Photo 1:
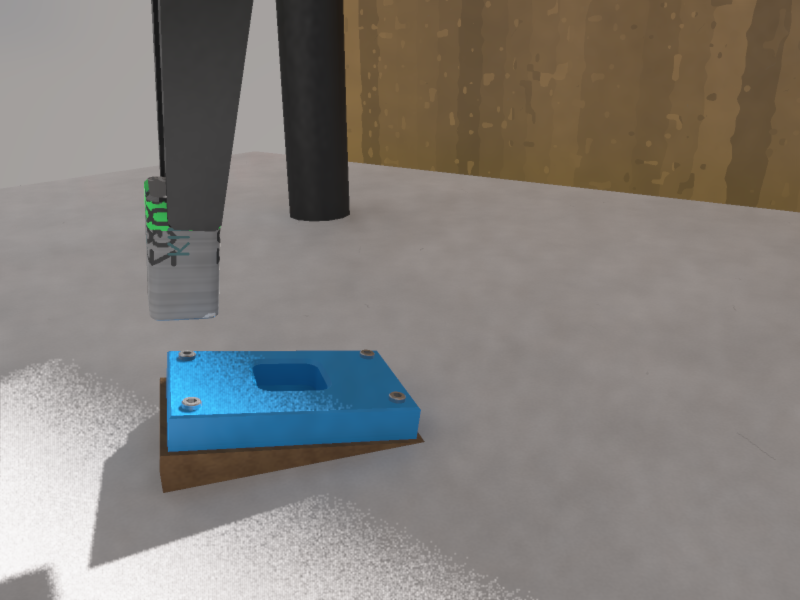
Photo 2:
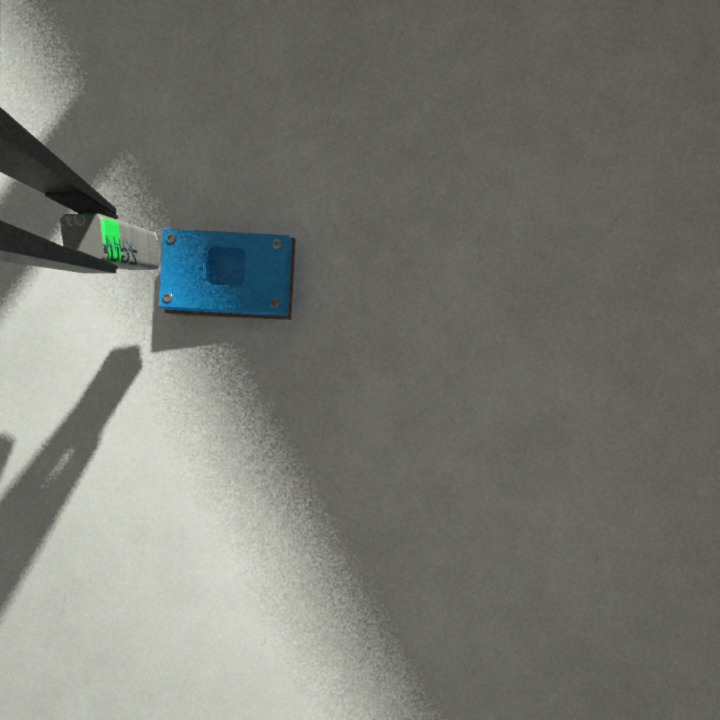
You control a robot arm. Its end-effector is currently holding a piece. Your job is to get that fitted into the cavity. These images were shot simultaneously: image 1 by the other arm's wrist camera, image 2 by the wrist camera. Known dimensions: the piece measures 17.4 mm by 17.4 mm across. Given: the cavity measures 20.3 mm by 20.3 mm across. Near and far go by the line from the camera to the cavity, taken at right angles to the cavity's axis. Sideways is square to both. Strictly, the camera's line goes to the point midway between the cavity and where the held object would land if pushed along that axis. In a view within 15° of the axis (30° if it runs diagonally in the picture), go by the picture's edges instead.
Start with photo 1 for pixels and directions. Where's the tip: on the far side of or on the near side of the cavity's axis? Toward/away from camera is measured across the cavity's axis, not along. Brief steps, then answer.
Photo 1: tip at (182,305), cavity at (289,373)
Photo 2: tip at (141,251), cavity at (224,265)
Let g be the gap along the axis, d the offset away from photo 1's camera, and s the offset to the right in photo 1
s ≈ -30.6 mm
In photo 1 it looks 16.2 mm out along the axis: 0.91 g + 0.41 d + 0.03 s = 16.2
In photo 2 it looks 16.6 mm across the axis (down is positive): -0.91 d - 0.41 s = 16.6
Solving: g = 20.8 mm, d = -4.5 mm
Answer: Near side

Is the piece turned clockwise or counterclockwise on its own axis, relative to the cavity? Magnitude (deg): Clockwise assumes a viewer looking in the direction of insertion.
Counterclockwise, 3°

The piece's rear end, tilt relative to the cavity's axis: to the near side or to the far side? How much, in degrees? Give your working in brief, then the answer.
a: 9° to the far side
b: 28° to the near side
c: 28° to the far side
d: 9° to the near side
If it were straight, the piece would be seen about 71° from end-on
It's seen about 62° from end-on
Its rear end leans 71 - 62 = 9° to the near side, so its tip points to the far side
Answer: d
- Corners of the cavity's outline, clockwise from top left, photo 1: (250,360), (316,359), (330,388), (259,389)
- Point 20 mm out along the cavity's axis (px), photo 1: (295,310)
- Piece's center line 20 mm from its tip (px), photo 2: (109,243)
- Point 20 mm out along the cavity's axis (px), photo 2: (208,254)
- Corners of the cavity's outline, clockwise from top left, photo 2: (206,245), (244,247), (242,285), (204,283)
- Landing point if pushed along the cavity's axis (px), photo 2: (166,263)
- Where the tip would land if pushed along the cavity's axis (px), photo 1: (180,376)

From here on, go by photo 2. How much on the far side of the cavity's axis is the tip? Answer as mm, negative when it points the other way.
+27.4

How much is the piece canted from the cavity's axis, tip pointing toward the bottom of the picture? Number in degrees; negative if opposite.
-9
